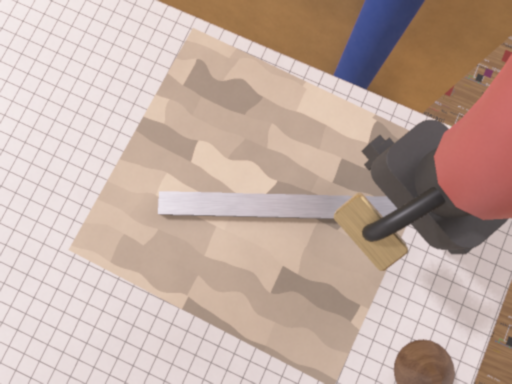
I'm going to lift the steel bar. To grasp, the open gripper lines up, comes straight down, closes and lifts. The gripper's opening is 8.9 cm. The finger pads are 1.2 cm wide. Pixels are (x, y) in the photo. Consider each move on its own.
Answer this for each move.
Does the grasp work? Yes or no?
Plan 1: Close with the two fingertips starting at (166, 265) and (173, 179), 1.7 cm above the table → No
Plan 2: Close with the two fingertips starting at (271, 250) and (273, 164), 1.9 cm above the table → No
